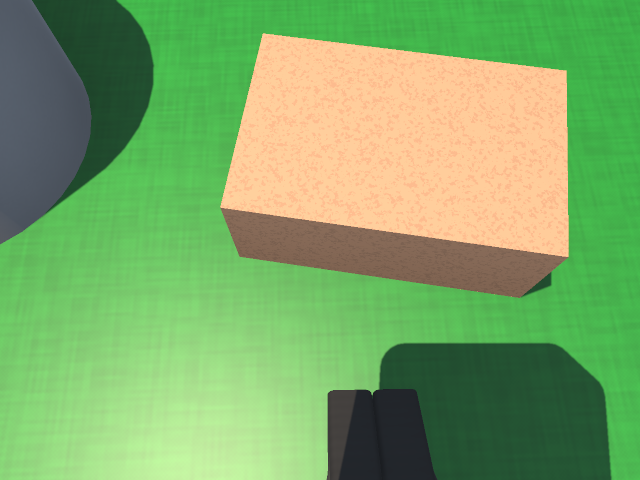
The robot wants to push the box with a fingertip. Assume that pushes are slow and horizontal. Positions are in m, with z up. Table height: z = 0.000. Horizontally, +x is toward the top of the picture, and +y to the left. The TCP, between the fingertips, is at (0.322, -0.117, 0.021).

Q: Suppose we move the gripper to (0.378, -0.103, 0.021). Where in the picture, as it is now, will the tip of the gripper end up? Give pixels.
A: (302, 184)

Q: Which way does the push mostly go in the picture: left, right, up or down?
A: up

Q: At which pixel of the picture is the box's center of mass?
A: (394, 168)

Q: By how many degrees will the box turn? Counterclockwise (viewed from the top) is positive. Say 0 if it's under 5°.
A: -24

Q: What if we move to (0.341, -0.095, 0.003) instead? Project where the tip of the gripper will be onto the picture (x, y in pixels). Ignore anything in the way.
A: (269, 353)
